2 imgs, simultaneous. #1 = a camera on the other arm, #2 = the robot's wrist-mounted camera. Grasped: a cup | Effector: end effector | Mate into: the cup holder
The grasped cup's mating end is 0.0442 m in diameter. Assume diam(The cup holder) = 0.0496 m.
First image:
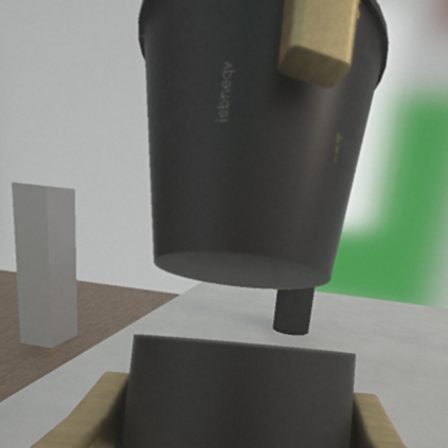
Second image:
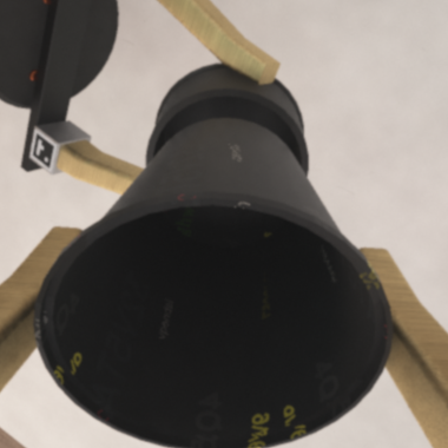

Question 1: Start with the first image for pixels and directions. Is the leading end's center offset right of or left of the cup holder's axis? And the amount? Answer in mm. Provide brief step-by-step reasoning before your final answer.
Leading end at (242, 274), cup holder at (245, 344)
Gap along the axis ≈ 17.7 mm
Pushed straight in, it lands at (236, 343)
Its miss has a component of 9.5 px left
Scale that way ≈ 3.97 px/mm
Offset = 9.5 / 3.97 = 2.4 mm
Final answer: left, 2.4 mm
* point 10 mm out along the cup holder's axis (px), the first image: (249, 305)
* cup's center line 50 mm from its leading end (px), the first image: (260, 88)
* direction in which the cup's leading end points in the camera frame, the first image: [-0.09, 0.99, -0.08]
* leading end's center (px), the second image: (226, 187)
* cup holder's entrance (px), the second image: (227, 167)
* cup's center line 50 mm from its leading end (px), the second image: (216, 316)
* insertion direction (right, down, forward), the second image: [-0.01, -0.46, 0.89]
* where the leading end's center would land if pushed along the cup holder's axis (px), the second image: (228, 160)
